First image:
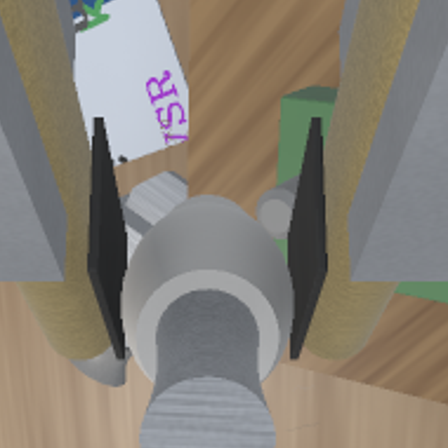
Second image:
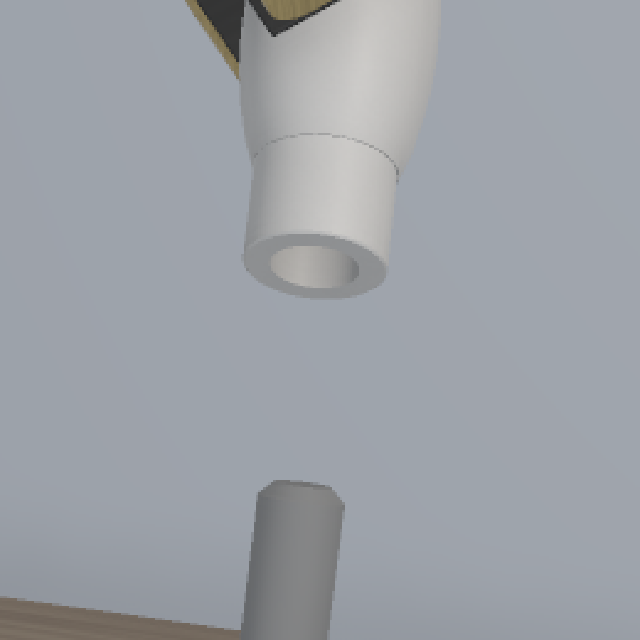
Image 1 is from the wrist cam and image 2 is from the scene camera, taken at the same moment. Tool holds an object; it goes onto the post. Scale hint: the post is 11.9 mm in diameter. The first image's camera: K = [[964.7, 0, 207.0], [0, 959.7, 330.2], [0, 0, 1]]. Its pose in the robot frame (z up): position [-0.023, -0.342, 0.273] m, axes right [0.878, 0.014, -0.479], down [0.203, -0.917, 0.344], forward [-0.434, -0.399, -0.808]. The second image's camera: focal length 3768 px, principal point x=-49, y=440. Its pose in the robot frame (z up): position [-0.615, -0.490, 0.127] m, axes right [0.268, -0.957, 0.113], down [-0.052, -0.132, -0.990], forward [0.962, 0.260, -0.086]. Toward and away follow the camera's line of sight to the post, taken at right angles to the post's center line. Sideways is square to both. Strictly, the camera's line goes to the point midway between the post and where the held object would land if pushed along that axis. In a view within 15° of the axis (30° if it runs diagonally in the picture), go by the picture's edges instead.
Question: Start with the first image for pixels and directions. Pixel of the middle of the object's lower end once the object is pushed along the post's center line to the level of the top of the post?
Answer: x=270, y=207

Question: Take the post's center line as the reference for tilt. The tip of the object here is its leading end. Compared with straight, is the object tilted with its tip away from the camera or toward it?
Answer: It's tilted with its tip away from the camera.

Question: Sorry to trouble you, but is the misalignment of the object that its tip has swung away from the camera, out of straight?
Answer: Yes

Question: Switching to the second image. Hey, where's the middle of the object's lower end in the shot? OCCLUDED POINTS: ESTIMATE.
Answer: x=314, y=266

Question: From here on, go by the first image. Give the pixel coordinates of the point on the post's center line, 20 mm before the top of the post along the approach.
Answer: x=235, y=240

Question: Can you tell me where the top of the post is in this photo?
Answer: x=276, y=216

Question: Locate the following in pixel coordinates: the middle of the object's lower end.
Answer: x=207, y=243

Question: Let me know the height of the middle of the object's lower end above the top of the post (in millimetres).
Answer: 29.6 mm

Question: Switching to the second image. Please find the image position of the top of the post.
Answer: x=302, y=484

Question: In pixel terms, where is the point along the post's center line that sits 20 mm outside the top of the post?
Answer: x=320, y=338

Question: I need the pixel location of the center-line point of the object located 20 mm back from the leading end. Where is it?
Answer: x=328, y=138

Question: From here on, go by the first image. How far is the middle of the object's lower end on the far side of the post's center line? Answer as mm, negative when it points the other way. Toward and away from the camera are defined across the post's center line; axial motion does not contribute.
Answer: 0.0

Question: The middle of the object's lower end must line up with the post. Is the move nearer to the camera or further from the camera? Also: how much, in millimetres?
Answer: 0.0 mm

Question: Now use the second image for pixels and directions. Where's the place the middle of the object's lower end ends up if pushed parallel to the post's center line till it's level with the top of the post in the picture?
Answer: x=288, y=483
